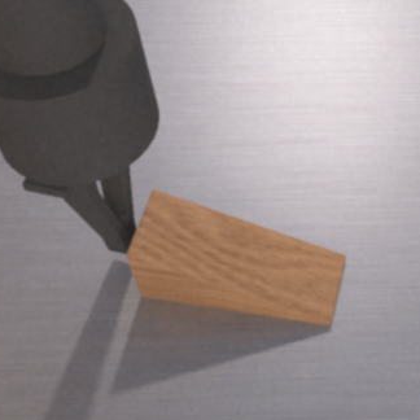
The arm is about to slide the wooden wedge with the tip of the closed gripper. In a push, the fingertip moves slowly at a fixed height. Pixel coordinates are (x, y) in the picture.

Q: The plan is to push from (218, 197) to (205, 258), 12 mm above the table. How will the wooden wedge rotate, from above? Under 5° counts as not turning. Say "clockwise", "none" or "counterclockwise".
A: counterclockwise
